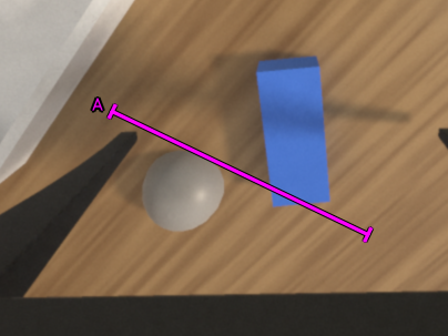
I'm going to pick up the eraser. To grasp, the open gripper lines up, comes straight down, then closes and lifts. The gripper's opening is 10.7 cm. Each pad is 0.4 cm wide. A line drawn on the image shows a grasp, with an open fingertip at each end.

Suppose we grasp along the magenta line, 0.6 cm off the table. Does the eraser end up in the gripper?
No.
